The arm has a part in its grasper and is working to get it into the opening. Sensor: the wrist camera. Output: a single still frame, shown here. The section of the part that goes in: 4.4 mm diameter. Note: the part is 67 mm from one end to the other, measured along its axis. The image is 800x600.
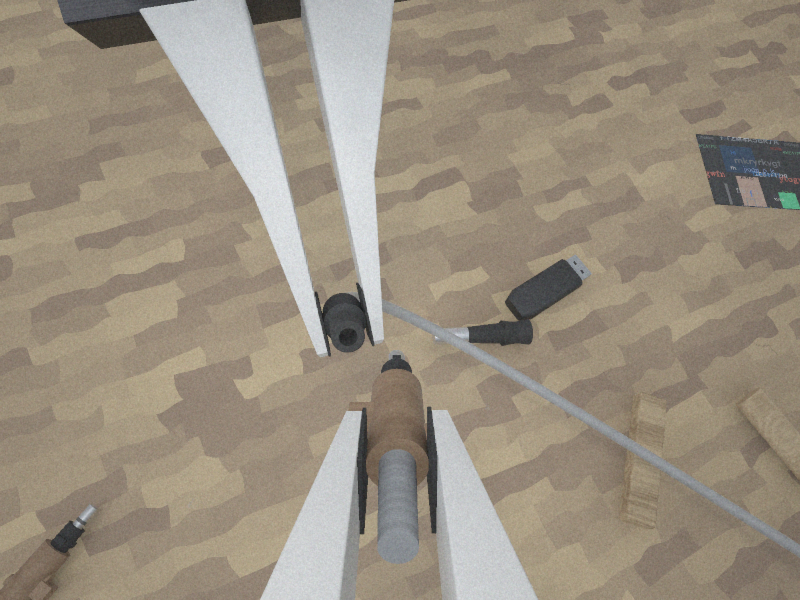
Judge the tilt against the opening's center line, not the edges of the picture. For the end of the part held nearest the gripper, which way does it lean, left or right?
left
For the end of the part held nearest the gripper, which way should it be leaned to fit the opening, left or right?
right
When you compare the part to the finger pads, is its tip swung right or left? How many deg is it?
0 deg
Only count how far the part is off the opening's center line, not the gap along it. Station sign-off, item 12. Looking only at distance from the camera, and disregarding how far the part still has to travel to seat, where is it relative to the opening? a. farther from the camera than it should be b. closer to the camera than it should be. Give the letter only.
a
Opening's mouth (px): (348, 337)
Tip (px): (396, 357)
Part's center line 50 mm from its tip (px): (397, 477)
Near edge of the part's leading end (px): (394, 349)
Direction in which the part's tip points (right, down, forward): [-0.01, -0.33, 0.94]
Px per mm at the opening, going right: 3.8
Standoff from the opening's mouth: 5.5 mm
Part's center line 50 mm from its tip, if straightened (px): (441, 464)
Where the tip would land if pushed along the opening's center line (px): (393, 349)
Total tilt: 9 deg
